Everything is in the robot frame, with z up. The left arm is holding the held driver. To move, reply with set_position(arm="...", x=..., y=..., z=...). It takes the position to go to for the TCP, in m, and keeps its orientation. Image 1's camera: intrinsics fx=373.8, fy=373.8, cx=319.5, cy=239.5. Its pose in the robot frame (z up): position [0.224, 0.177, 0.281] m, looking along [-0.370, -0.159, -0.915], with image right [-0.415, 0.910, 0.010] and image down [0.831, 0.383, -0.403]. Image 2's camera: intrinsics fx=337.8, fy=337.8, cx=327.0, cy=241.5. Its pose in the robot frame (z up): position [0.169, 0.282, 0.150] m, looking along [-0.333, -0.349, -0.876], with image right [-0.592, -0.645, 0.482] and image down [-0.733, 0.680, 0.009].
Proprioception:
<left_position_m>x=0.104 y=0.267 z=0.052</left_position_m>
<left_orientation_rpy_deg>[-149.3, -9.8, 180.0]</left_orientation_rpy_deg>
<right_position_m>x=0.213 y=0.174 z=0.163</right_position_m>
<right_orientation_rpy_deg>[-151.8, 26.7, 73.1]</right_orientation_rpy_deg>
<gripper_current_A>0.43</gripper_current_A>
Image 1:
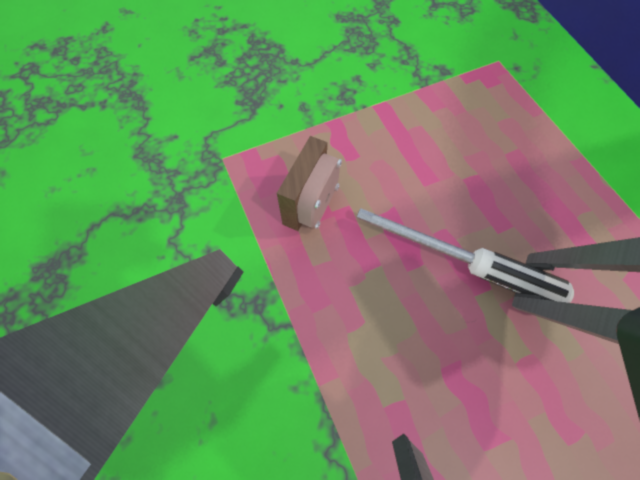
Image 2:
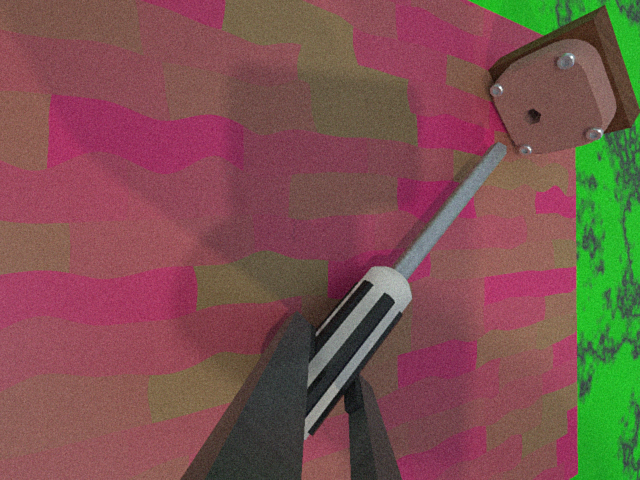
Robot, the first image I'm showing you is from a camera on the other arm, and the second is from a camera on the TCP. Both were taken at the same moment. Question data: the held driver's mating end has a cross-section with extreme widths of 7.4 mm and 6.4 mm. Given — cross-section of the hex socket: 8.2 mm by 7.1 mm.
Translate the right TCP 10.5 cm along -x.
set_position(arm="right", x=0.108, y=0.174, z=0.163)

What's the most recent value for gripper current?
0.43 A
